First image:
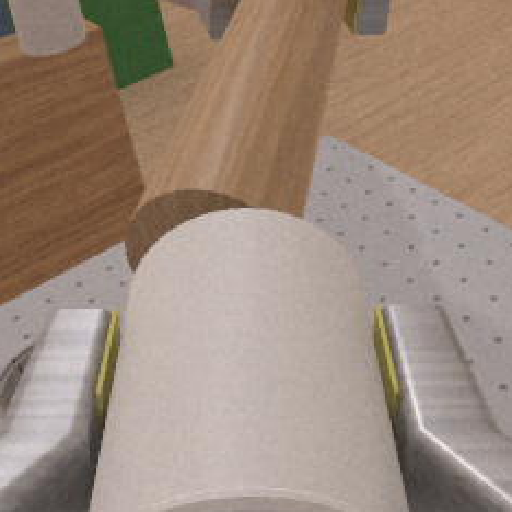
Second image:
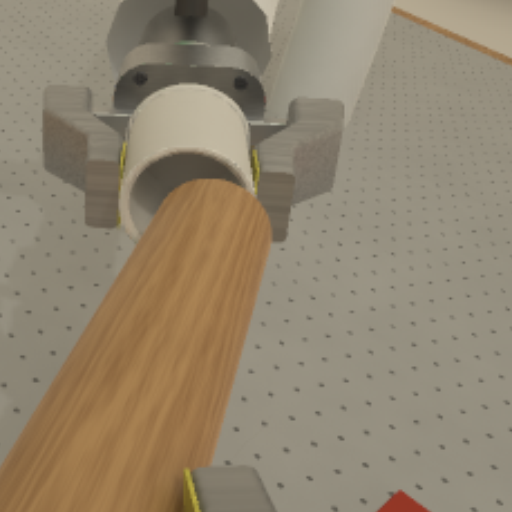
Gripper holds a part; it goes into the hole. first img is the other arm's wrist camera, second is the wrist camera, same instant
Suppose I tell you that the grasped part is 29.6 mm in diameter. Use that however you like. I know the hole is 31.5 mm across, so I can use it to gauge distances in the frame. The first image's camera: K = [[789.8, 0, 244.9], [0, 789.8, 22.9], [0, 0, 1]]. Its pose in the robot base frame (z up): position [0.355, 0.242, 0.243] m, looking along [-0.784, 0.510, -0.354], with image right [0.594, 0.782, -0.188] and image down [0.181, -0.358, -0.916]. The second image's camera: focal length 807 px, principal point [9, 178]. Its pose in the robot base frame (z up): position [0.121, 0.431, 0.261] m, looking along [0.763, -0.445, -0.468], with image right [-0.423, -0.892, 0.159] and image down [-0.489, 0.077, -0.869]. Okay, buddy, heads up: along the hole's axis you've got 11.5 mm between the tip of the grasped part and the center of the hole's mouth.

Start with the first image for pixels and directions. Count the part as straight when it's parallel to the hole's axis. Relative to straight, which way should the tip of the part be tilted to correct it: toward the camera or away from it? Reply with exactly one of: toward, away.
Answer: toward
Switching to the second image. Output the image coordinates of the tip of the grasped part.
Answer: [212, 231]
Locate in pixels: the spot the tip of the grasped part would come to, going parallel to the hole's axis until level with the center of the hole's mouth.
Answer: [211, 211]
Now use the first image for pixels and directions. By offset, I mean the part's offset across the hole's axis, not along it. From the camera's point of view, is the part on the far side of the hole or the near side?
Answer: The far side
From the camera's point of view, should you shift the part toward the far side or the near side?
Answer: The near side
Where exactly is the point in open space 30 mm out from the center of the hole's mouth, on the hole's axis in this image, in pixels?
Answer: [245, 194]
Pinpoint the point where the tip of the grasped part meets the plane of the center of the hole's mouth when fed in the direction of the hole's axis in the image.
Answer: [204, 307]
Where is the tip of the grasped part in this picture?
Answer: [207, 259]
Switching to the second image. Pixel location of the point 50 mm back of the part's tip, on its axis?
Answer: [170, 328]
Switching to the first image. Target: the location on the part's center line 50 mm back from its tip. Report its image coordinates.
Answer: [258, 109]
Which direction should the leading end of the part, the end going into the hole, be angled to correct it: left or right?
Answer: right
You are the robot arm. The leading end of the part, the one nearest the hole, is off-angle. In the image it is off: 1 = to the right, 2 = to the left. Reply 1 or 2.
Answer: 2
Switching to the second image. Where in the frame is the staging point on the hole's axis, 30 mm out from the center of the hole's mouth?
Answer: [186, 264]
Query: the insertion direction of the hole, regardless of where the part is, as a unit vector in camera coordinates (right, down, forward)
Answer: [0.20, -0.42, 0.89]
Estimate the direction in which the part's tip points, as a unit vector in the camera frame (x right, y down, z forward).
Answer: [0.39, -0.35, 0.85]
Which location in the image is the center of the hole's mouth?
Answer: [186, 207]
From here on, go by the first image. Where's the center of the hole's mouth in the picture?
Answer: [246, 303]
